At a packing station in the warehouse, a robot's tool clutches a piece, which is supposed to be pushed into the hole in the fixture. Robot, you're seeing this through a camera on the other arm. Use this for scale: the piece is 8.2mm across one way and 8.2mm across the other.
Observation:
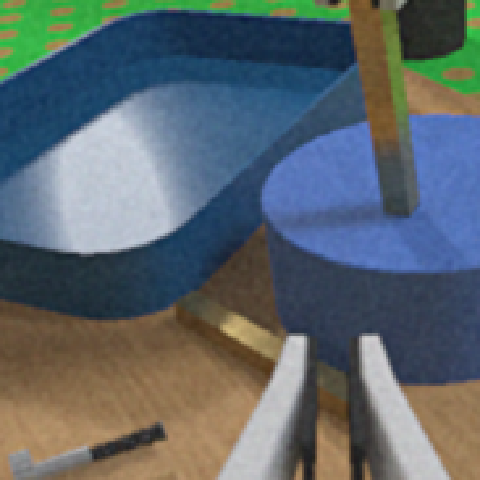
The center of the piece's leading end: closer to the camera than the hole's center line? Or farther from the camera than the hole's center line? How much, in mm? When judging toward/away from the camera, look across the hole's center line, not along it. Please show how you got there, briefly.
Tip at (402,207), hole at (401,208)
Gap along the axis ≈ 0.9 mm
Pushed straight in, it lands at (402,209)
Its miss has a component of 1.6 px closer to the camera
Scale that way ≈ 1.69 px/mm
Offset = 1.6 / 1.69 = 0.9 mm
Answer: closer, 0.9 mm
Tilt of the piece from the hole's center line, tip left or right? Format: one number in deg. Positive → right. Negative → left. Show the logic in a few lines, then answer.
Tip at (402,207)
50 mm back along its center line: (378,51)
If it were straight, that would be at (395,35)
The difference has a component of 17.2 px left
At about 3.96 px/mm, that's 17.2 / 3.96 = 4.3 mm
Its rear end leans asin(4.3 / 50) = 5° that way, so its tip points right
Answer: 5
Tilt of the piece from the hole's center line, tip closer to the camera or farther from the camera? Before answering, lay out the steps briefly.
If it were straight, the piece would be seen about 61° from end-on
It's seen about 52° from end-on
Its rear end leans 61 - 52 = 9° closer to the camera, so its tip points farther from the camera
Answer: farther
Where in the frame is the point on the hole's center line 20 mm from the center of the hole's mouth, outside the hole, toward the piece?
(398,144)
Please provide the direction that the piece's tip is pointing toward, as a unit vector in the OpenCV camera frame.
[0.17, 0.68, 0.71]
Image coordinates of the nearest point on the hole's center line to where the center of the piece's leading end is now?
(401,205)
